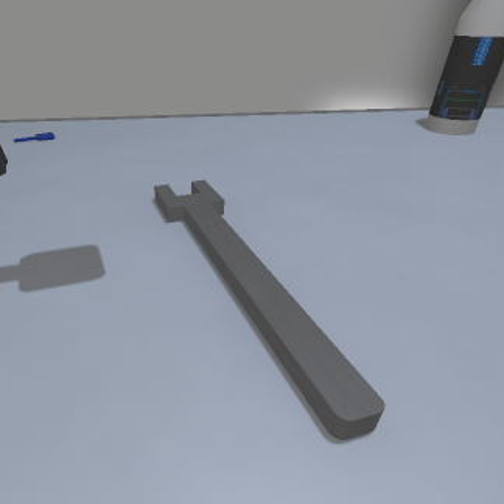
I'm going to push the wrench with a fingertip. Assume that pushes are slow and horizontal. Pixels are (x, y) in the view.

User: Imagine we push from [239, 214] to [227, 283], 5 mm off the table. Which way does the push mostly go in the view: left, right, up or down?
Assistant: down

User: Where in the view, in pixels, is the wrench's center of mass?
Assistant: [228, 251]

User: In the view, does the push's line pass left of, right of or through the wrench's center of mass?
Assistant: Through it

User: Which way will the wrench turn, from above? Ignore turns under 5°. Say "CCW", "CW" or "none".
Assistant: none
